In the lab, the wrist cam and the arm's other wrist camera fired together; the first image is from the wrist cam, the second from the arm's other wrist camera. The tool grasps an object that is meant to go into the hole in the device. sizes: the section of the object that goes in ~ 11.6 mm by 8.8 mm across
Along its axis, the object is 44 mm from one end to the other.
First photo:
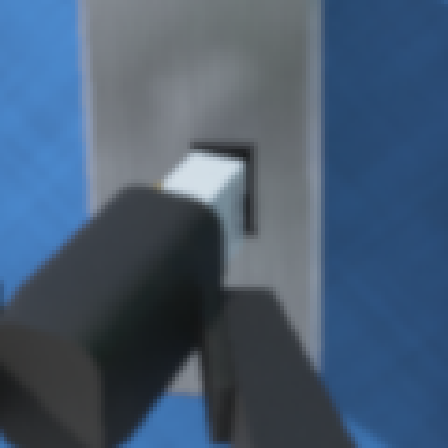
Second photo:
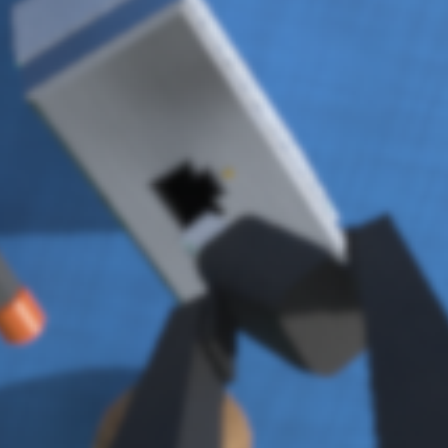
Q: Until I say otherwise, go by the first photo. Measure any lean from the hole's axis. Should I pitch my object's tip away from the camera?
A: Yes.

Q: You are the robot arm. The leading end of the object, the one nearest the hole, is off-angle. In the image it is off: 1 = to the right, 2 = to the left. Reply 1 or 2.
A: 1

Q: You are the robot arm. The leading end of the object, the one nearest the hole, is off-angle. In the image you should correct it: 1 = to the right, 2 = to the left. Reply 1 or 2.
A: 2

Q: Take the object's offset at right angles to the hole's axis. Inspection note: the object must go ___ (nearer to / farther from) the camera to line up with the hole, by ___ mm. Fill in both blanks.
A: Farther from, 4.0 mm

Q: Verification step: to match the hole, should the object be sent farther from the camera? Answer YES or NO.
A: YES
